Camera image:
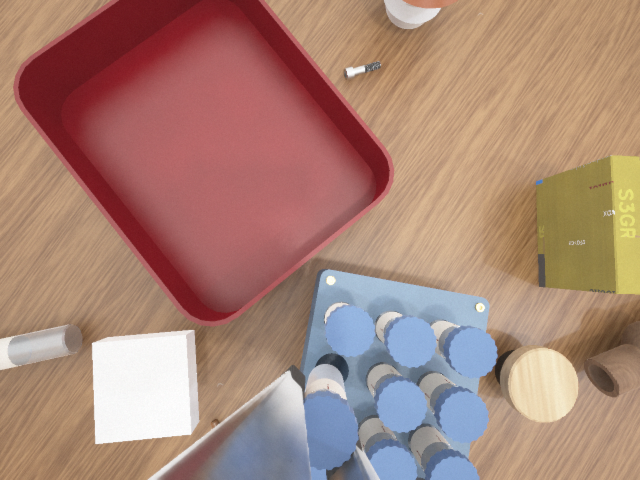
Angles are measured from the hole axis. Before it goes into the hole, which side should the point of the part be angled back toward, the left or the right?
It should be angled back toward the left.
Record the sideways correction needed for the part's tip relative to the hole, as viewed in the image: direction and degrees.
Left, 3°
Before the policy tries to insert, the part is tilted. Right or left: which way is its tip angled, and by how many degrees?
Right, 3 degrees
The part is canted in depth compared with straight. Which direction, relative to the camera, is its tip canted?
Away from the camera
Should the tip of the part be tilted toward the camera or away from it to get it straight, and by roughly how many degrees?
Toward the camera, 6°
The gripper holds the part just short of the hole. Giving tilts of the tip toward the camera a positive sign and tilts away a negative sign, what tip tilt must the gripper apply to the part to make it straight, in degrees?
+6°
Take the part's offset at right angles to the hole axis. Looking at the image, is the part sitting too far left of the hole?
Yes
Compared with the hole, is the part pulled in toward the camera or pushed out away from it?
Pushed out
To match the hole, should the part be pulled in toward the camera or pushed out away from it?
Pulled in
